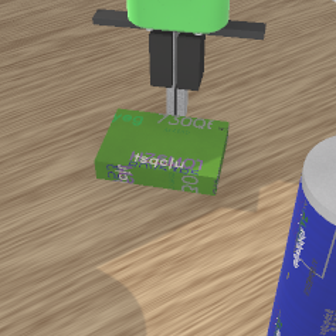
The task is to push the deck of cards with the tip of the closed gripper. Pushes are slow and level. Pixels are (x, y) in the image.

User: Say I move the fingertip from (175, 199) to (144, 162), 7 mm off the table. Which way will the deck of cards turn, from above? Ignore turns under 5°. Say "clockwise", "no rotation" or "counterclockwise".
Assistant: clockwise
